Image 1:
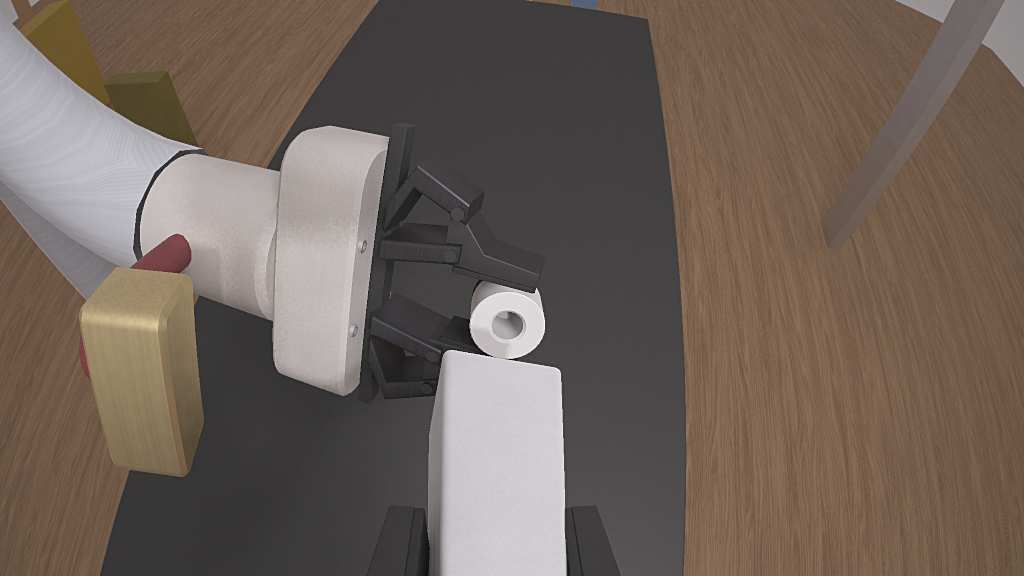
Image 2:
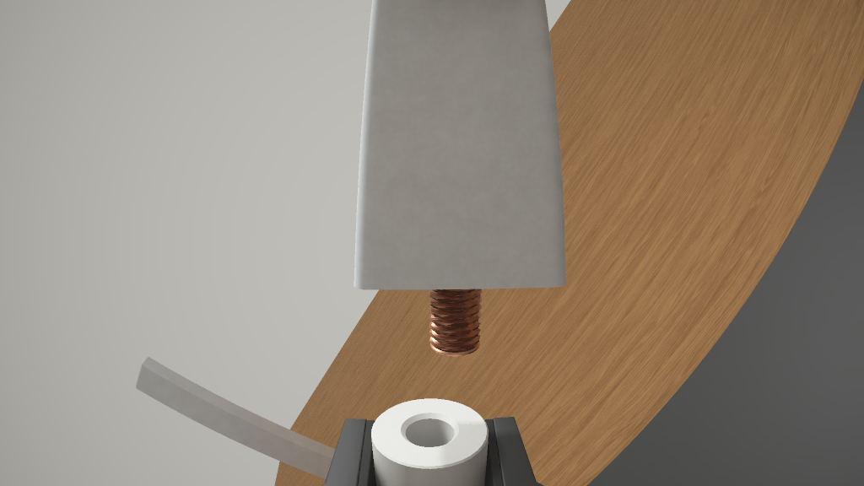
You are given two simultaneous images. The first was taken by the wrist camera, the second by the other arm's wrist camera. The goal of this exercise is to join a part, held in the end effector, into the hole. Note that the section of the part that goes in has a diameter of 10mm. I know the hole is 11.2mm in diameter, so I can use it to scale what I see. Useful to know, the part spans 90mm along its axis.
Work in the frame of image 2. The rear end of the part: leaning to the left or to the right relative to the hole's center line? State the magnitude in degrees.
0 degrees
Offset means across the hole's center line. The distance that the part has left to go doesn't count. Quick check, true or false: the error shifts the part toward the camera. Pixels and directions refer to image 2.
True
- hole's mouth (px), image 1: [507, 327]
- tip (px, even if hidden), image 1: [492, 373]
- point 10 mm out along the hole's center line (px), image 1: [508, 341]
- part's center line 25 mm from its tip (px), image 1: [492, 423]
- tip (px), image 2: [454, 345]
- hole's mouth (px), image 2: [429, 429]
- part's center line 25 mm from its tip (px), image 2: [456, 218]
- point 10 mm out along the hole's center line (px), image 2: [429, 392]
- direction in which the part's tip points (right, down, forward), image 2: [0.01, 0.97, 0.23]
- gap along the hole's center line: 0.0237 m
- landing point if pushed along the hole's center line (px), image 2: [453, 440]
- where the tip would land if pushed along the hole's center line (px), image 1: [492, 337]
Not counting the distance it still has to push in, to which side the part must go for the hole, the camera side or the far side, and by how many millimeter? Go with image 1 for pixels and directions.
To the camera side, 4.0 mm.
